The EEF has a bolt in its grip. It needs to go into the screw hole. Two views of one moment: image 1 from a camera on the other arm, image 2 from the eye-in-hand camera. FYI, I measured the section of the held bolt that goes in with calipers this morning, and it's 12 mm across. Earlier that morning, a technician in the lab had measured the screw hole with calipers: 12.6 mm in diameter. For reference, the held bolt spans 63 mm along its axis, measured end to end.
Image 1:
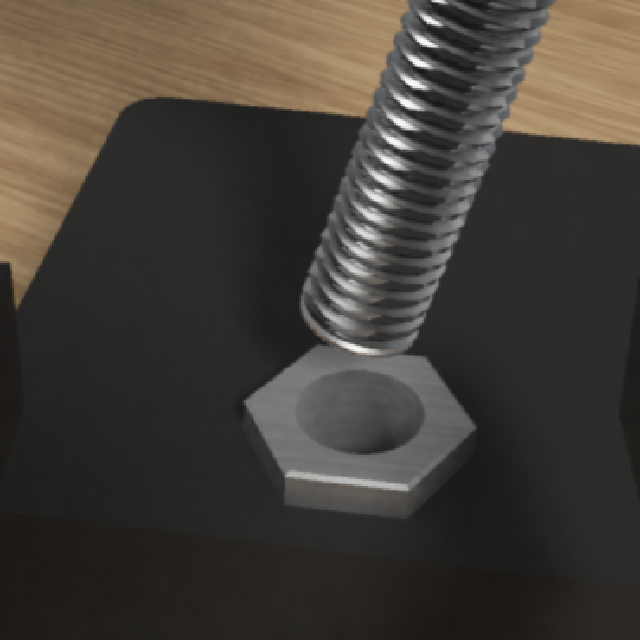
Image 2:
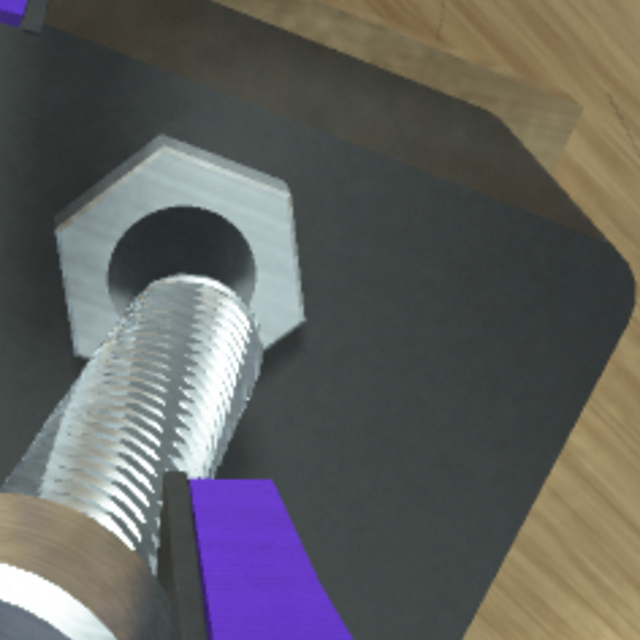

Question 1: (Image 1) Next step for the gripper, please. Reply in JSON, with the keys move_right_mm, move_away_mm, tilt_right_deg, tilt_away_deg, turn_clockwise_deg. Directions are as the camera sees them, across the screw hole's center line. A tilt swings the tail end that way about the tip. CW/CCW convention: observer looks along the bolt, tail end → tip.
{"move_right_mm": 0.9, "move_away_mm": -2.2, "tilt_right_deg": -15, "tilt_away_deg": -2, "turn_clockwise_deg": 0}
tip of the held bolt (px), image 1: (356, 321)
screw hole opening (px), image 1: (360, 410)
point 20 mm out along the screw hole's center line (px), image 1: (370, 239)
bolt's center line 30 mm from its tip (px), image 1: (462, 48)
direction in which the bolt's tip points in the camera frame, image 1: [-0.31, 0.83, 0.46]
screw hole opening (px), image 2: (181, 277)
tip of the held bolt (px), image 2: (192, 343)
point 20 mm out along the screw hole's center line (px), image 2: (201, 366)
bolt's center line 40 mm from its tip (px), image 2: (74, 550)
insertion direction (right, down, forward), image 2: [-0.03, -0.36, 0.93]
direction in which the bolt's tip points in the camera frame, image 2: [0.23, -0.31, 0.92]
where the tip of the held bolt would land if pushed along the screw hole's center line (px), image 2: (183, 304)
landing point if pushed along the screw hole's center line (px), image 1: (352, 395)
